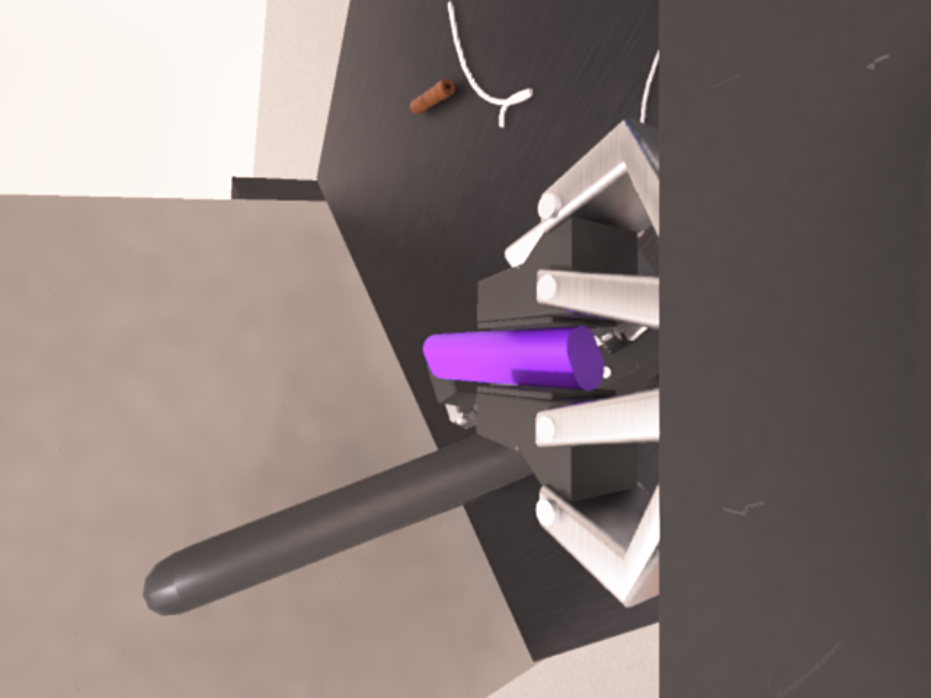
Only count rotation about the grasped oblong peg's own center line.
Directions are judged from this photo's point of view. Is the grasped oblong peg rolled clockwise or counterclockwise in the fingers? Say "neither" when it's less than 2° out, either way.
Counterclockwise
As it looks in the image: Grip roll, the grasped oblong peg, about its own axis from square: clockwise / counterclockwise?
Counterclockwise
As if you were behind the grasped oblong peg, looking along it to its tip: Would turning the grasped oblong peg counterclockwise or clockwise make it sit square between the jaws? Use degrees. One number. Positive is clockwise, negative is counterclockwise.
27
